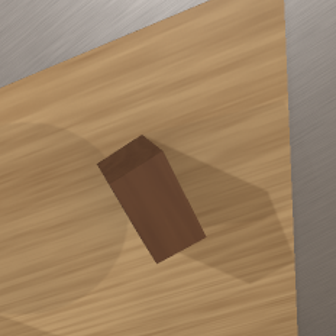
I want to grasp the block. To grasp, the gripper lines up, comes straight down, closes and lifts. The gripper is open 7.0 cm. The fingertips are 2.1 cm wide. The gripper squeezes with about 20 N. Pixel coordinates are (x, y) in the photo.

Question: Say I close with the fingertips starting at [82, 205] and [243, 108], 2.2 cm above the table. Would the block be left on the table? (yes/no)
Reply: no
